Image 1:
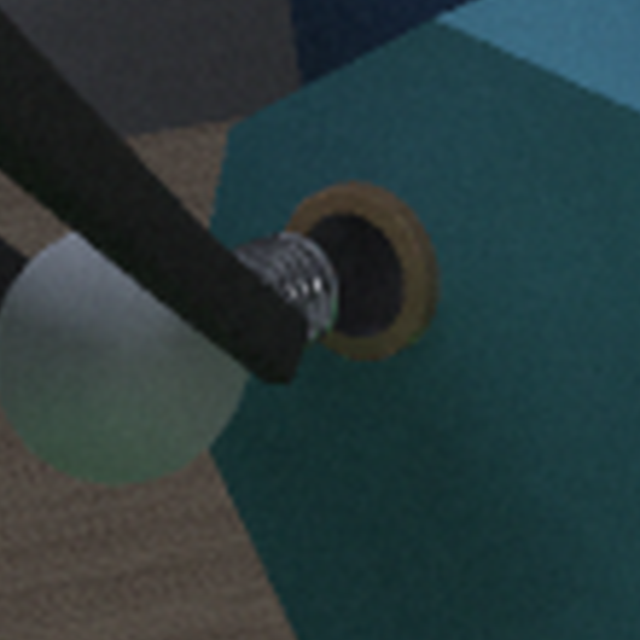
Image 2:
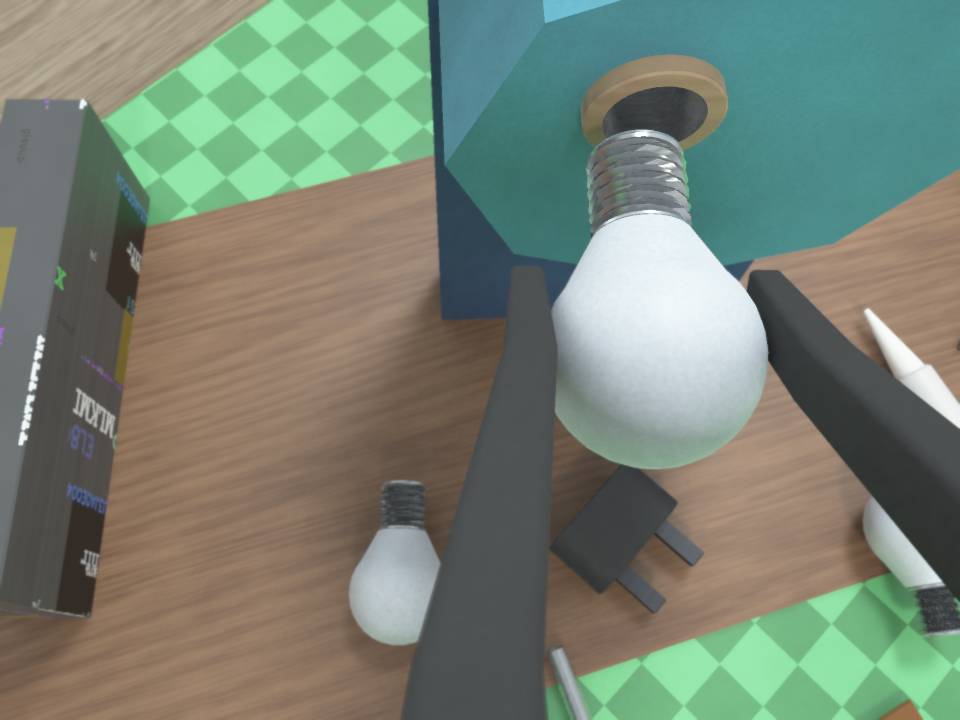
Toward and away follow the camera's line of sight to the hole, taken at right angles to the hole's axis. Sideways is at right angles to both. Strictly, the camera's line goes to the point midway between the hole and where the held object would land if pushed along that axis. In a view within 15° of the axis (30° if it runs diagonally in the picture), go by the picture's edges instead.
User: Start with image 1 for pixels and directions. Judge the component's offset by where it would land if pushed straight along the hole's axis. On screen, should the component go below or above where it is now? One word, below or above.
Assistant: below
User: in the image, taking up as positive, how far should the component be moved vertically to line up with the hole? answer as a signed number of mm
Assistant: -1.8 mm
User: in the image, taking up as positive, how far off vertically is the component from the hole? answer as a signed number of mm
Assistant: +1.8 mm
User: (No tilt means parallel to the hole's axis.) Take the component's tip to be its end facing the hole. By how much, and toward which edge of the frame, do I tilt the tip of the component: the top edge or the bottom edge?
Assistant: 5° toward the top edge
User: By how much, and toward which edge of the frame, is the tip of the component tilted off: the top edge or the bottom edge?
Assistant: 5° toward the bottom edge
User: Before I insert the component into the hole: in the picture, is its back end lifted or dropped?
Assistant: Lifted
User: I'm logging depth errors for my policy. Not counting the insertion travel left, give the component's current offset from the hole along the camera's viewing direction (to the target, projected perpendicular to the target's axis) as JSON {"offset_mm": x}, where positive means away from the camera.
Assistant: {"offset_mm": 3.9}
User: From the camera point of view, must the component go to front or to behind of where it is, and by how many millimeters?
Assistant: To front, 3.9 mm
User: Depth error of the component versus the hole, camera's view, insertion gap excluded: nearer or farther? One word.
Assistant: farther
